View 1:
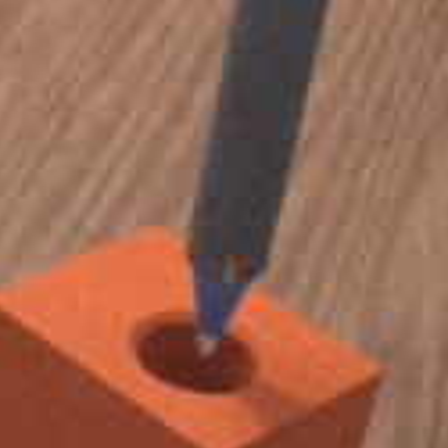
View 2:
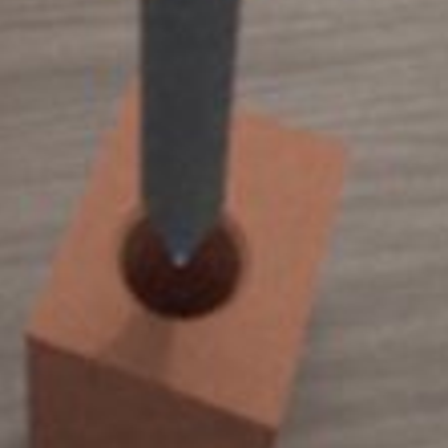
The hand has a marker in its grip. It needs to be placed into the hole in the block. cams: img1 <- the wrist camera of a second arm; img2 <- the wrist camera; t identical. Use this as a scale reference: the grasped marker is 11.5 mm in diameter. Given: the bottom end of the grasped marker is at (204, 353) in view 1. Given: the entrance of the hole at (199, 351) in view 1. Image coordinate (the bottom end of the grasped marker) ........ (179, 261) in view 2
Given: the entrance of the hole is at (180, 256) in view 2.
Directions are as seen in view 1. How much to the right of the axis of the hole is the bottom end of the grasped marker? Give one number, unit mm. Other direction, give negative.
1

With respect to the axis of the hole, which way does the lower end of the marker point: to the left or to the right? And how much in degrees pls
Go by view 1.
Right, 0.3 degrees

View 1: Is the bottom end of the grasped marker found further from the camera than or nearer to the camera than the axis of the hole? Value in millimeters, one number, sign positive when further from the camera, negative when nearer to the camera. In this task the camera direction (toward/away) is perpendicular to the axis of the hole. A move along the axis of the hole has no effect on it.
0

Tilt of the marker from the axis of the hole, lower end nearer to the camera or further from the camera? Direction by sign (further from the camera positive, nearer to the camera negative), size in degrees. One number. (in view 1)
2.6

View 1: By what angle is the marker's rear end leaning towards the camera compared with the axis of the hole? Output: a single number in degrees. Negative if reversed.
2.6
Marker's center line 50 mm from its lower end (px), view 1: (274, 37)
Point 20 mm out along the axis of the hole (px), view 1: (227, 230)
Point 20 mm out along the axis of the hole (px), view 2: (190, 178)
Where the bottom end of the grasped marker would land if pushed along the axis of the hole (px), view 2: (179, 261)
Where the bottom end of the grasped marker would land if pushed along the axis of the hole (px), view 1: (204, 354)
